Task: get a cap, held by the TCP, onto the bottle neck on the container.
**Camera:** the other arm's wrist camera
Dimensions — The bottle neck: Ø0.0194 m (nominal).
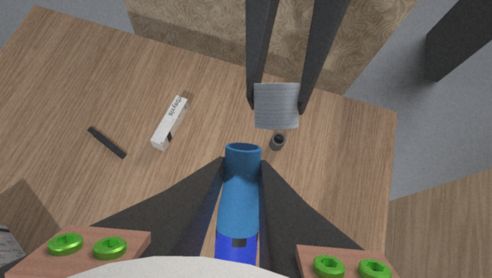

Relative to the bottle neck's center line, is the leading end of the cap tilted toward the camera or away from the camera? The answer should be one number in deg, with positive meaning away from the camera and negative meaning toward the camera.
-1
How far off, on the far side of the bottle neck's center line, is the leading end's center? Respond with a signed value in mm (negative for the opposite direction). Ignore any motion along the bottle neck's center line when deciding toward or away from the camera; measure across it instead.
+15.6
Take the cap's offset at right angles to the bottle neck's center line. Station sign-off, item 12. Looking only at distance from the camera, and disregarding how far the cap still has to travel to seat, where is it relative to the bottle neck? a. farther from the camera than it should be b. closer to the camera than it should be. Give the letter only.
a
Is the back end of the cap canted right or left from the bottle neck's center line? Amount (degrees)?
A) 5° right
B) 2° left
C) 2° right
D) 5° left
D
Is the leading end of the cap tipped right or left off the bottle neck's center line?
right
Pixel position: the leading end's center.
[276, 126]
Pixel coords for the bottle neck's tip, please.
[243, 146]
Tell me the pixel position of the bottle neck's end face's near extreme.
[242, 151]
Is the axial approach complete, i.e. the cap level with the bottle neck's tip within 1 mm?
no
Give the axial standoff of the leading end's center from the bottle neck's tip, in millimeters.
9.8
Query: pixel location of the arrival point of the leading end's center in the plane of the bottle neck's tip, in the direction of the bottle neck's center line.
[274, 142]
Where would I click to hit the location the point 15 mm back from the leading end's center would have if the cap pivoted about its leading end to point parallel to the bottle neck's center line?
[278, 100]
